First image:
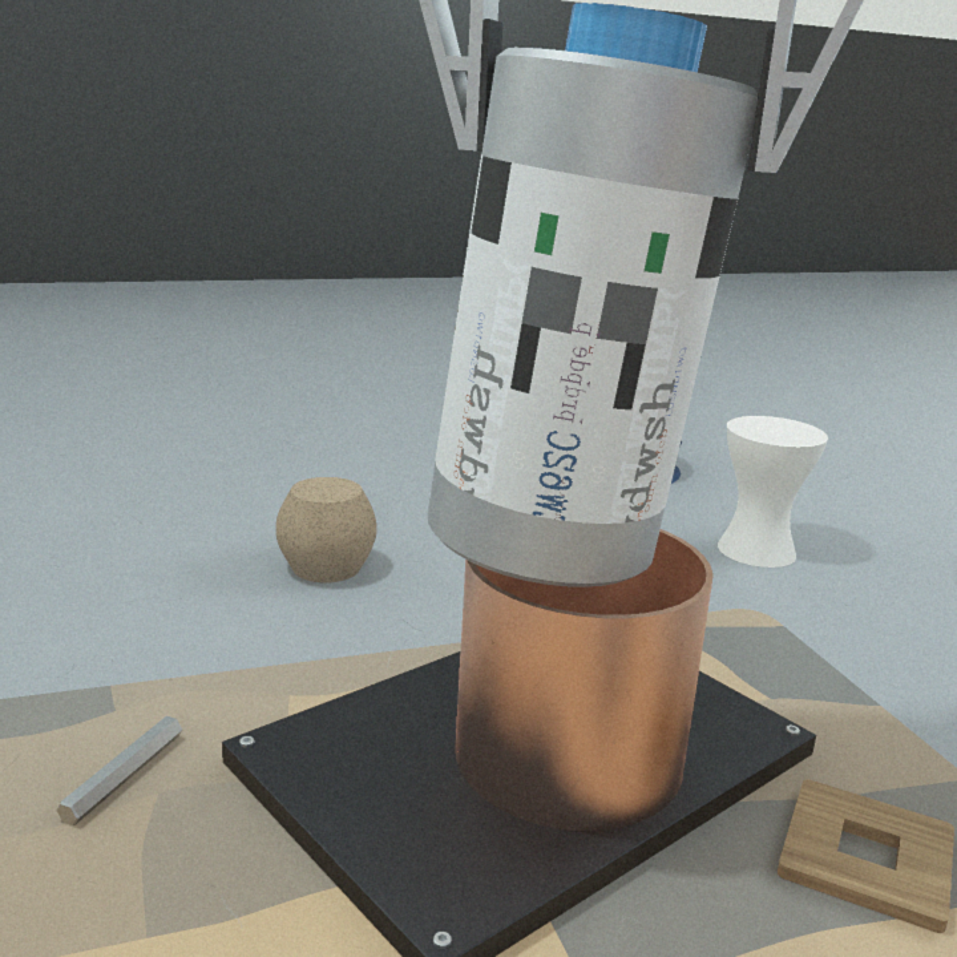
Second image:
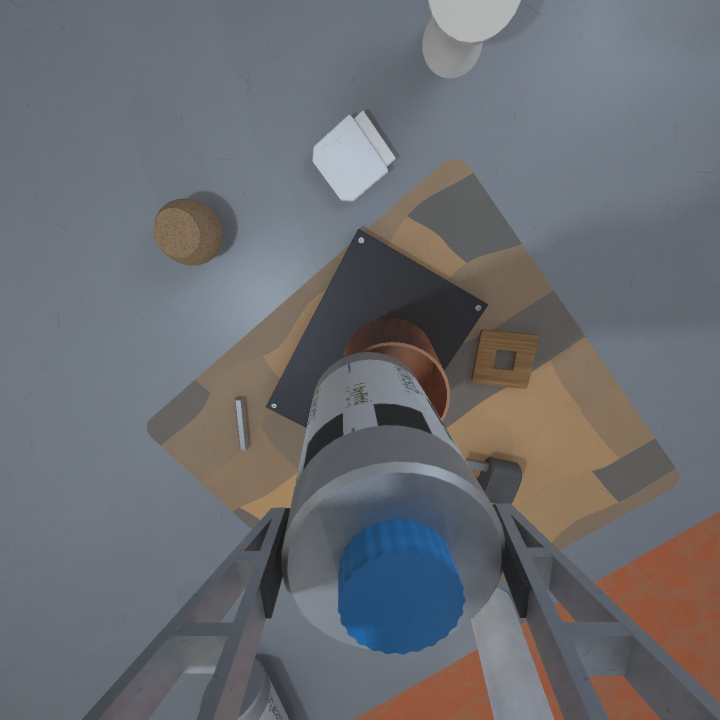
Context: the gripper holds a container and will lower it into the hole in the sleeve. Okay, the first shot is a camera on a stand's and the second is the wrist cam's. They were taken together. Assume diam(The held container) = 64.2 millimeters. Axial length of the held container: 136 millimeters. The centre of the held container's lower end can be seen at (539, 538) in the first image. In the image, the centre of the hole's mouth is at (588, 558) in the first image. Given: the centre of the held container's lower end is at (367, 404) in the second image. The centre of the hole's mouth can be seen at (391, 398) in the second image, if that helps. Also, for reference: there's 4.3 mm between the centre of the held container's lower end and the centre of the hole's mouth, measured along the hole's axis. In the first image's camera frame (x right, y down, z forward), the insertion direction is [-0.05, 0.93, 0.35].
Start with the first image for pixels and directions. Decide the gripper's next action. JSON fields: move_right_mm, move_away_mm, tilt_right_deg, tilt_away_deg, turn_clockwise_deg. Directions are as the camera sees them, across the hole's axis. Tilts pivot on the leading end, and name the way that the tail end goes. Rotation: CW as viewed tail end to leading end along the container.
{"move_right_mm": 14.3, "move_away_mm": -1.3, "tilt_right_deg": -6, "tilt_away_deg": -2, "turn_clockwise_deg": 0}
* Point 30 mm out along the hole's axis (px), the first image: (598, 458)
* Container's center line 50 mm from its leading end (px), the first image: (572, 366)
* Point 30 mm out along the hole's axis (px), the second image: (393, 421)
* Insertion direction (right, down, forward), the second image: [0.04, -0.32, 0.95]
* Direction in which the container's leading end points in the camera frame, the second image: [-0.04, -0.26, 0.96]
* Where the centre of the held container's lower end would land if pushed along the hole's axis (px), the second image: (367, 401)
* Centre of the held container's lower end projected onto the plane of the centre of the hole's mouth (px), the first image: (537, 552)
